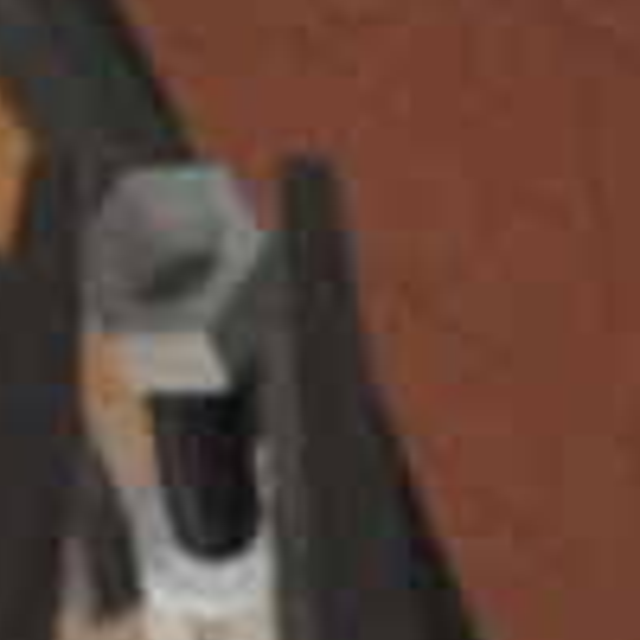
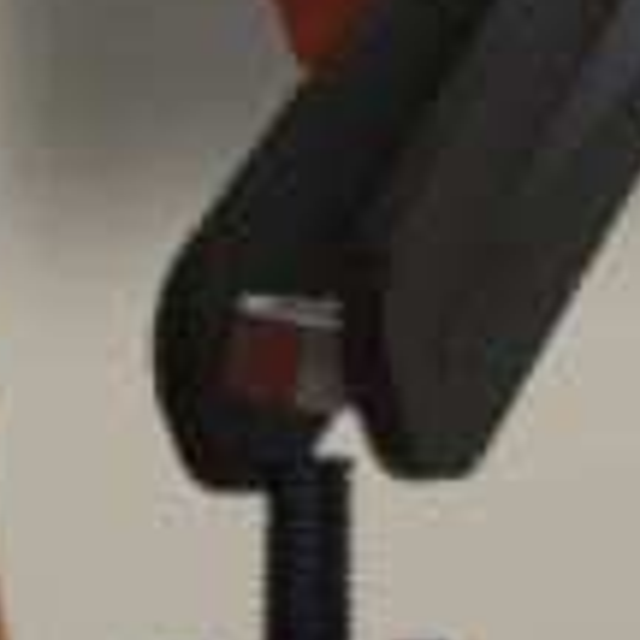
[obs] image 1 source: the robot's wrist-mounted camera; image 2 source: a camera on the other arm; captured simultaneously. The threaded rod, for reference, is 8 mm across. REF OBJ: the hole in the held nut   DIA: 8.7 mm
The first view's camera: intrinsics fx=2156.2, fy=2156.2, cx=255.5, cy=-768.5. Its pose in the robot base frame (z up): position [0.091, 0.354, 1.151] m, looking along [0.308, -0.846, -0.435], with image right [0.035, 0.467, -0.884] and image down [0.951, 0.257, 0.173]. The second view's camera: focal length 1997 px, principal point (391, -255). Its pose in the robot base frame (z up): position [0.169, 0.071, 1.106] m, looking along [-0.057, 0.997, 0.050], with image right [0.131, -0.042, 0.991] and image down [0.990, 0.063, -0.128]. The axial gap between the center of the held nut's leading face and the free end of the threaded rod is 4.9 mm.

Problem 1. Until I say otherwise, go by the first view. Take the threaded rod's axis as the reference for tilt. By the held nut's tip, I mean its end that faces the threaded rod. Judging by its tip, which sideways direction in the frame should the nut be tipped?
Left

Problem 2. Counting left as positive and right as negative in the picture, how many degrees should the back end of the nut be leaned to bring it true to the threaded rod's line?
-9°

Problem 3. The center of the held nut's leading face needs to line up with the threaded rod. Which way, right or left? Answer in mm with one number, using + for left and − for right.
0.4

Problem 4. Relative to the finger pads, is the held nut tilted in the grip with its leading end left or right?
right
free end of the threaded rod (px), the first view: (189, 346)
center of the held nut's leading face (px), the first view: (189, 306)
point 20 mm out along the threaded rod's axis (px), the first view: (161, 172)
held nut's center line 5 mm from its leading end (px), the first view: (171, 264)
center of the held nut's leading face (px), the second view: (305, 395)
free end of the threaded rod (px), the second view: (308, 458)
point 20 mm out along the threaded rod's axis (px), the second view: (312, 210)
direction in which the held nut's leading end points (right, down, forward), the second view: [-0.14, 0.98, -0.16]
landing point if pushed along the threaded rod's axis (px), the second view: (304, 458)
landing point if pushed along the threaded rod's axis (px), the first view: (195, 347)
